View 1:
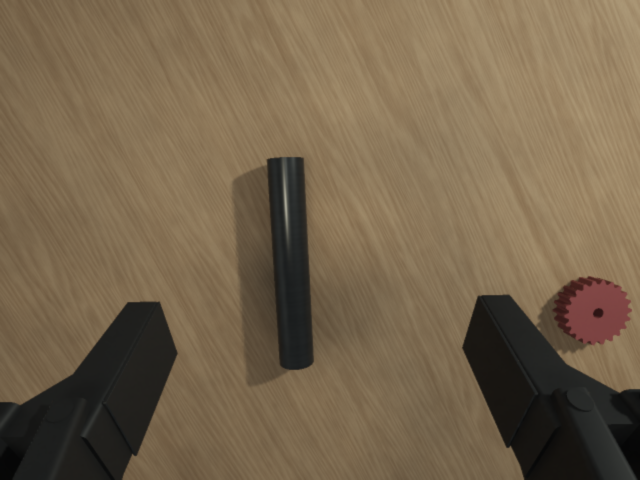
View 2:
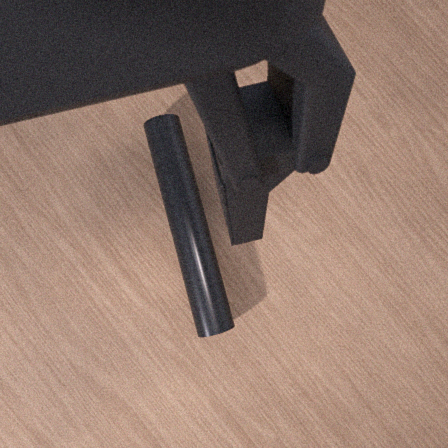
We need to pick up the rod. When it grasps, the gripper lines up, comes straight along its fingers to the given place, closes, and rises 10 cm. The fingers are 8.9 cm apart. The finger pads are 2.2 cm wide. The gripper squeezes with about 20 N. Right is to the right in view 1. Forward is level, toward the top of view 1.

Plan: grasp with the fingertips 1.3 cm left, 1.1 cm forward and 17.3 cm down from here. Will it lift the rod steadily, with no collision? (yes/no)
yes
